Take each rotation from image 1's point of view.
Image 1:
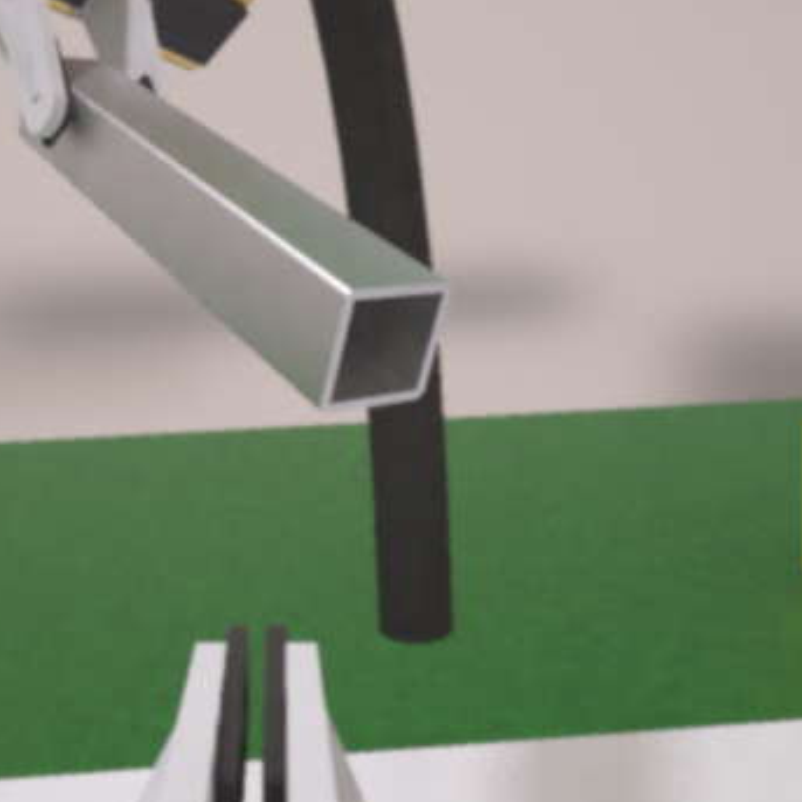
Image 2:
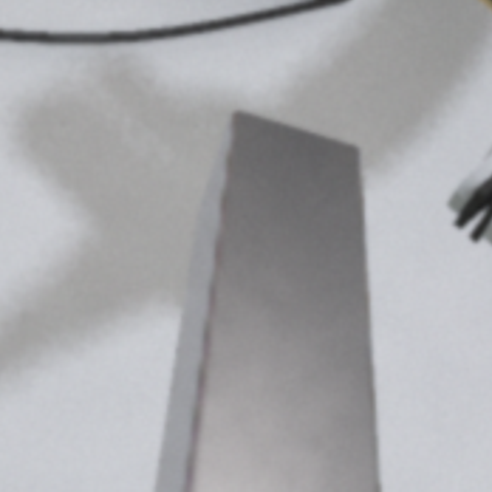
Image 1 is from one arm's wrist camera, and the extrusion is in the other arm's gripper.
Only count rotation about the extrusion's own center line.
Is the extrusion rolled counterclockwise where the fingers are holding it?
Yes
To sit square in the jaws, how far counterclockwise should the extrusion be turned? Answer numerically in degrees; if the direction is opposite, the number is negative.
-18
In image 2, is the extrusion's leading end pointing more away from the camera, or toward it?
Away
